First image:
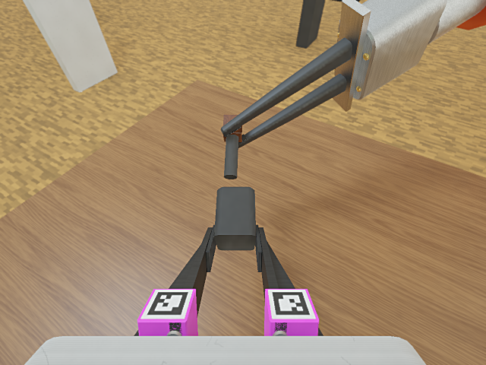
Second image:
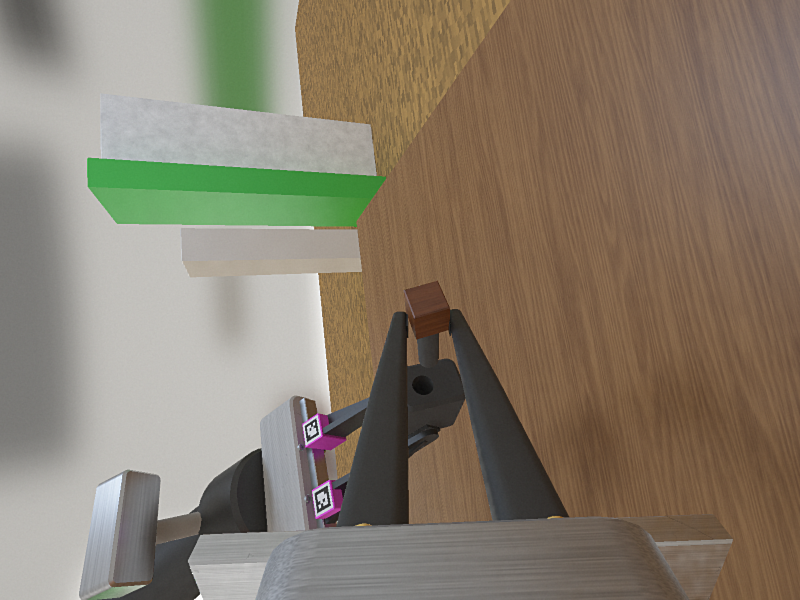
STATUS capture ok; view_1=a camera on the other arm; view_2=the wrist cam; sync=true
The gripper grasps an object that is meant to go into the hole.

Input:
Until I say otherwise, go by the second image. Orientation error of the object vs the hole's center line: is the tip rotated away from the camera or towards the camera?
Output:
Away
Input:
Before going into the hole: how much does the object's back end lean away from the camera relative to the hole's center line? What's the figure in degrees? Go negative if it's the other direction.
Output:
-7
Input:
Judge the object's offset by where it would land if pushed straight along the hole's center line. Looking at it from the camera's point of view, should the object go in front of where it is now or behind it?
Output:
front
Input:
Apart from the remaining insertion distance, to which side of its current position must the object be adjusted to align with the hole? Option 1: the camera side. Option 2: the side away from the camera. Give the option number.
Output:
1
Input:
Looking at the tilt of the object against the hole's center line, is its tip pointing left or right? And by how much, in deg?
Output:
Right, 8°
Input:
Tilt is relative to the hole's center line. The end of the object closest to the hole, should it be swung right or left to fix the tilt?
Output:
It should be swung left.
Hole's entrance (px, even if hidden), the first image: x=237, y=194
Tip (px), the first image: x=230, y=177
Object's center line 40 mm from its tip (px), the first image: x=232, y=133
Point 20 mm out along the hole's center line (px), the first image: x=237, y=171
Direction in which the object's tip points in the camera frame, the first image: [-0.03, 0.94, -0.34]
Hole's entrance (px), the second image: x=422, y=385
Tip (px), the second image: x=428, y=358
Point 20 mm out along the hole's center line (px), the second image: x=428, y=365
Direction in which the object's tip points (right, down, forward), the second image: [0.05, 0.59, 0.80]
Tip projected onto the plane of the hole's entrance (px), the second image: x=424, y=374
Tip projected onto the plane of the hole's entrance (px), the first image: x=229, y=195
